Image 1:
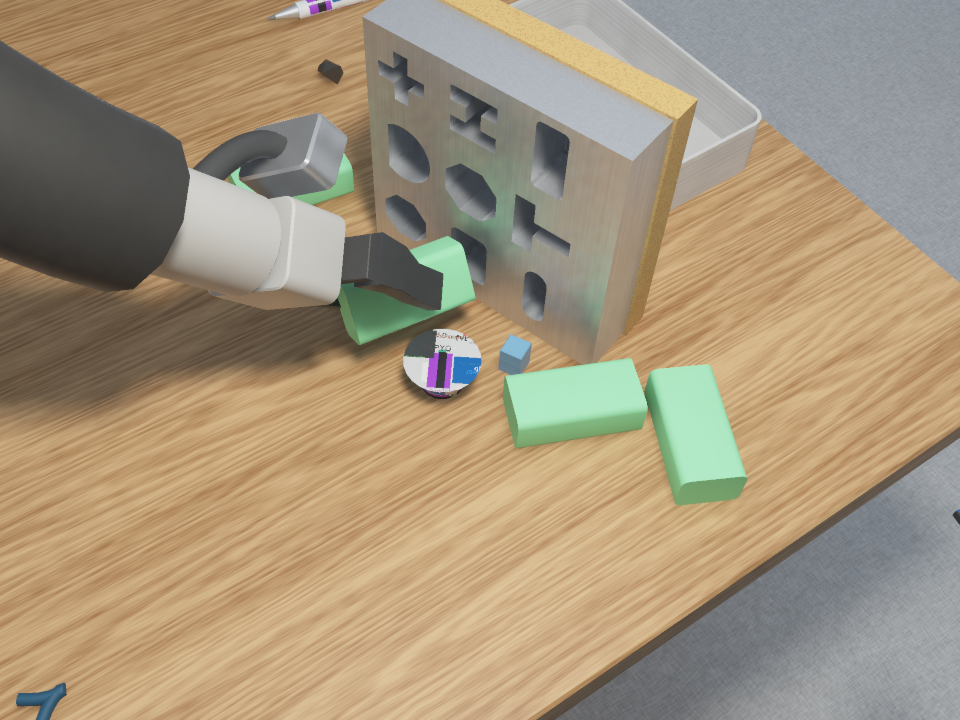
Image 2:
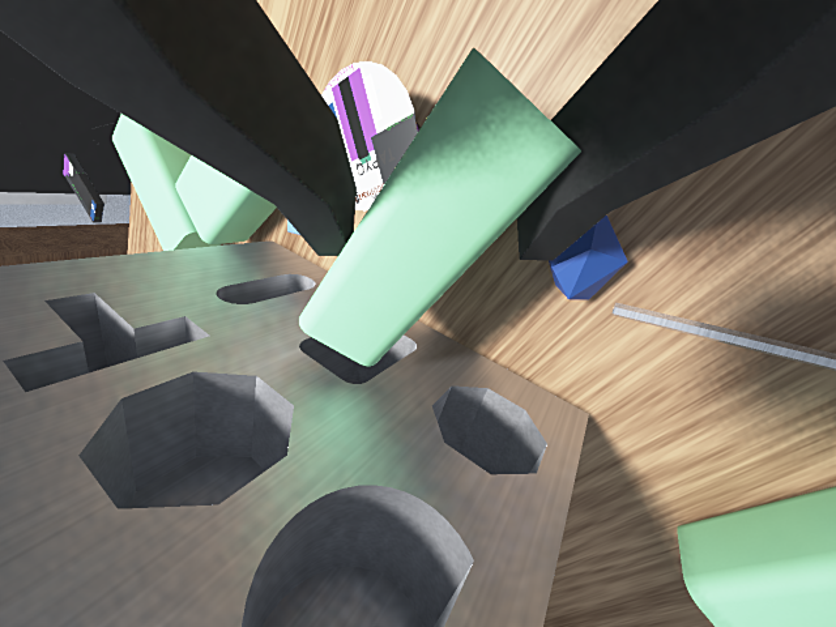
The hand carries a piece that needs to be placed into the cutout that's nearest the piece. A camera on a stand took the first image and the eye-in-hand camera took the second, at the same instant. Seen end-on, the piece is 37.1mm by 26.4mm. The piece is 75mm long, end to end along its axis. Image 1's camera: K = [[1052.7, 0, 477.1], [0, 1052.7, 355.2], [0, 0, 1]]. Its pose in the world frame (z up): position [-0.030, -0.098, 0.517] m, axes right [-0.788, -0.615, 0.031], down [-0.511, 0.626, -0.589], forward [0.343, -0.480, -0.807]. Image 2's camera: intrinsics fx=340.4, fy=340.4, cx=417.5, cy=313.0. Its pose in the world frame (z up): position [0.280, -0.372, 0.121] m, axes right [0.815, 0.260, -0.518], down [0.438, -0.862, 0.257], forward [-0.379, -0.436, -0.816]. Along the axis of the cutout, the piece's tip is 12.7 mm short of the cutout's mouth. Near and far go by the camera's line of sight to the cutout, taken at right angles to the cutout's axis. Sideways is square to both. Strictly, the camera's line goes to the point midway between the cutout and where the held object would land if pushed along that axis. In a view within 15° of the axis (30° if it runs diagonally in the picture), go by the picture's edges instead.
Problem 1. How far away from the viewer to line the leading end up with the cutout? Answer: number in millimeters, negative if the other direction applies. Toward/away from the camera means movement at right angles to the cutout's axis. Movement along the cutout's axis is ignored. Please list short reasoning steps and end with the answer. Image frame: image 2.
Image 2: leading end at (352, 311), cutout at (362, 345)
Image 1: leading end at (460, 268), cutout at (468, 256)
Let g be the gap along the axis, d the offset away from image 2's camera, and s the offset to the right in image 2
s ≈ -5.8 mm
In image 2 it looks 10.1 mm out along the axis: 0.84 g + 0.55 d + 0.02 s = 10.1
In image 1 it looks 2.0 mm across the axis (down is positive): 0.89 d - 0.45 s = 2.0
Solving: g = 12.6 mm, d = -0.7 mm
So: +0.7
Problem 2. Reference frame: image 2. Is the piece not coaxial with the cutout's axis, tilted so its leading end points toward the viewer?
No
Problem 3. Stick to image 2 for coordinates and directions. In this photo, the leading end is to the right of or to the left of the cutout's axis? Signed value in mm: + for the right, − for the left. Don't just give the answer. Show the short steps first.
Leading end at (352, 311), cutout at (362, 345)
Gap along the axis ≈ 12.7 mm
Pushed straight in, it lands at (346, 343)
Its miss has a component of 16.8 px to the left
Scale that way ≈ 2.91 px/mm
Offset = 16.8 / 2.91 = 5.8 mm
So: -5.8
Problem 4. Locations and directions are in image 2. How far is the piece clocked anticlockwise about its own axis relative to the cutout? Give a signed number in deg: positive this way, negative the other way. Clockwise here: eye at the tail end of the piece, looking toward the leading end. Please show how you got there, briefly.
Across its leading end, its midline runs from (316, 289) to (386, 331)
Matched to the cutout, that would run from (328, 281) to (377, 342)
So it's rolled about 31° anticlockwise
So: +31
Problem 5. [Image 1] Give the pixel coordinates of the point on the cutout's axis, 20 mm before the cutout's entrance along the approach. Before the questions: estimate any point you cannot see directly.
(447, 275)
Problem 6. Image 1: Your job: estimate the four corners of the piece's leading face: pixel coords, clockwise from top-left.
(445, 234), (462, 244), (476, 301), (459, 290)
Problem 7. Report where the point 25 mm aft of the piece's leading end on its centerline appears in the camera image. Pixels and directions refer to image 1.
(423, 282)
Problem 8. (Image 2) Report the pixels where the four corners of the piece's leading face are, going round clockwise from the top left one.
(334, 261), (395, 300), (374, 371), (293, 326)
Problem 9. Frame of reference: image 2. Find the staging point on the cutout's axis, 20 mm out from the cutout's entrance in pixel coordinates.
(374, 294)
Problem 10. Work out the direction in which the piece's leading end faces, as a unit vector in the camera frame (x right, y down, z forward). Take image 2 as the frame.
[-0.58, 0.61, 0.55]
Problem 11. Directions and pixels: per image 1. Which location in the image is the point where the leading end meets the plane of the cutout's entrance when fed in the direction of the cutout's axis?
(473, 255)
